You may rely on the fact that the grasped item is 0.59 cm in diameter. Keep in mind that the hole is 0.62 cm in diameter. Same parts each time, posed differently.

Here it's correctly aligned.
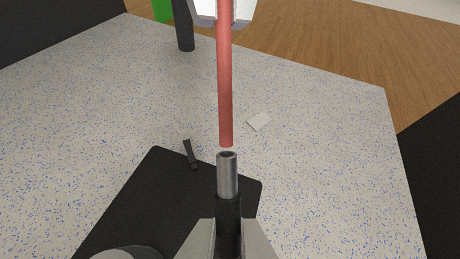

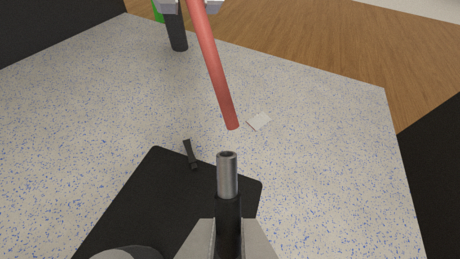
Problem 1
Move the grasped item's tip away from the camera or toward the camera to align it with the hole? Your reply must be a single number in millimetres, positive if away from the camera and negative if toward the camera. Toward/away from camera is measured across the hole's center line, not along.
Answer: -5

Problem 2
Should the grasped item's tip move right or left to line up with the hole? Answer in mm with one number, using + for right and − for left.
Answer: -3

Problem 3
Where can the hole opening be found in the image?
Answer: (226, 154)

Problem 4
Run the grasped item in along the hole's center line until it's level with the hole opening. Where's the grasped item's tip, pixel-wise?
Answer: (233, 149)

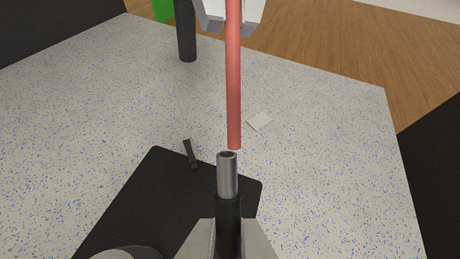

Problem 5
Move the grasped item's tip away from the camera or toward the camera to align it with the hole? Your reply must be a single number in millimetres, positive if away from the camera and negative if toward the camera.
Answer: 0

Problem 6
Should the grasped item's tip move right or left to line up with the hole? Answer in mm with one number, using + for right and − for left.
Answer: -3

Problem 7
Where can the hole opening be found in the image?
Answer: (226, 154)

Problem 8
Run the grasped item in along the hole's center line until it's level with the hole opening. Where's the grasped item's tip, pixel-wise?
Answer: (234, 153)

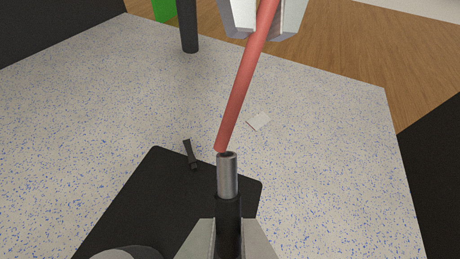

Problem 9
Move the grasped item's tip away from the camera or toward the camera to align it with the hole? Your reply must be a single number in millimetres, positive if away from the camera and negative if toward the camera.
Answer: -3

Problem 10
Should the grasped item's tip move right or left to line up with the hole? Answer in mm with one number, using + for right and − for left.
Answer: 3

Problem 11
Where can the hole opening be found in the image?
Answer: (226, 154)

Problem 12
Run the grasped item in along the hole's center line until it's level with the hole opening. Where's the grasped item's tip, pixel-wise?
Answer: (219, 151)

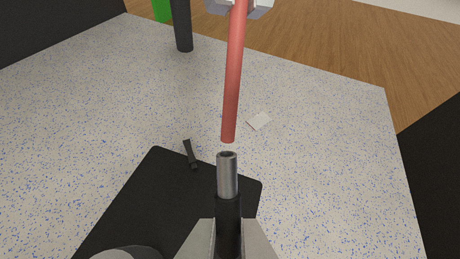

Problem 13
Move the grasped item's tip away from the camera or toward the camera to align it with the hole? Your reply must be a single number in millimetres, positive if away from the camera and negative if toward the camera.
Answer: 1

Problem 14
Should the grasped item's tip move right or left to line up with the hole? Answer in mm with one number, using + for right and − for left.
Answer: 0

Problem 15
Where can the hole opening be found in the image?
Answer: (226, 154)

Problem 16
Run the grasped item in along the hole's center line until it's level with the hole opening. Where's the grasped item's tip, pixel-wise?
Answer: (227, 155)

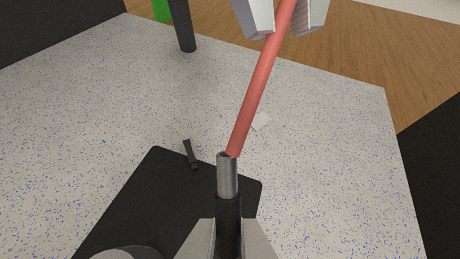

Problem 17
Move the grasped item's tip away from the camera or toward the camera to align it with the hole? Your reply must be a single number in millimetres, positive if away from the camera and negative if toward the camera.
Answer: 8

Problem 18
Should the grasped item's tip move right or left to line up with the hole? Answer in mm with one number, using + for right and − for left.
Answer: -2

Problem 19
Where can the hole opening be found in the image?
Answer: (226, 154)

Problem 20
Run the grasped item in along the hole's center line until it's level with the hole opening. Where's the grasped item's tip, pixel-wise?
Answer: (231, 161)

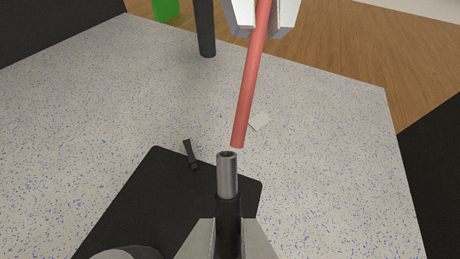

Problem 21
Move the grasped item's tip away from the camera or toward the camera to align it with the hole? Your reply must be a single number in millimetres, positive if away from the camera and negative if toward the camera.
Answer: 1

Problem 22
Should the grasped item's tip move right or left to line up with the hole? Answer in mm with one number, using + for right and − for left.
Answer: -4

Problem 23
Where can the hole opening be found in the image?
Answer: (226, 154)

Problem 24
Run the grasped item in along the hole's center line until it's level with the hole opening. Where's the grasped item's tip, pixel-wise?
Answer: (236, 154)
